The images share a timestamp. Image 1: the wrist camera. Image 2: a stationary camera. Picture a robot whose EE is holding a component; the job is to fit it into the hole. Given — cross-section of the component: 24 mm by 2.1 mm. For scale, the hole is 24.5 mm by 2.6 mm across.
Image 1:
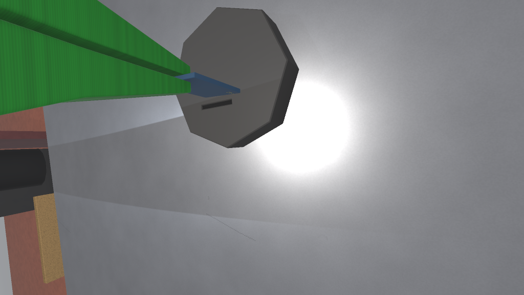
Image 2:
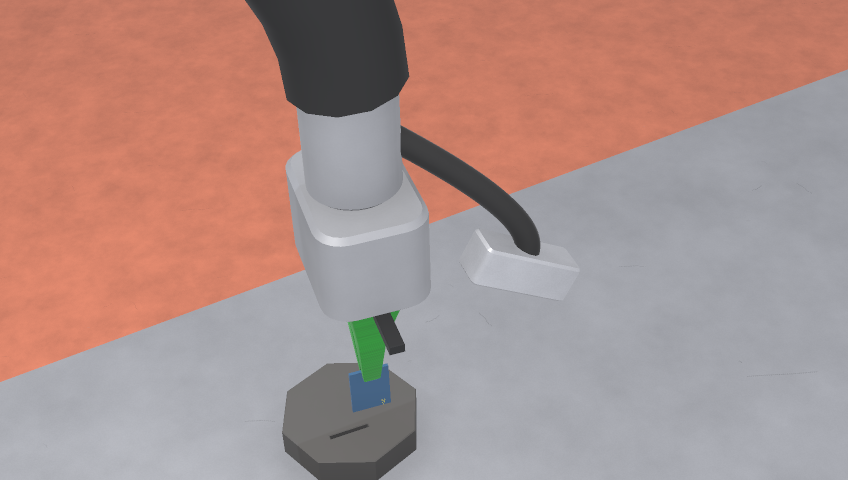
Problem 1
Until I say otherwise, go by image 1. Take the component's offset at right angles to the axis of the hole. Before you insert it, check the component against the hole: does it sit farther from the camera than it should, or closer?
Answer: Closer
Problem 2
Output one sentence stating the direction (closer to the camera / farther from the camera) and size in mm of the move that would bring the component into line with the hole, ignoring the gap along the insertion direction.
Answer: Move it 14.5 mm farther from the camera.
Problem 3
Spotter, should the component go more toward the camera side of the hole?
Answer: No
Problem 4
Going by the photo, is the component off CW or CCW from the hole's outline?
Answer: It's off 4° CW.
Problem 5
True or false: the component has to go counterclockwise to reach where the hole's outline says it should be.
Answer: True.
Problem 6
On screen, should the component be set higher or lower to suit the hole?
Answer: lower
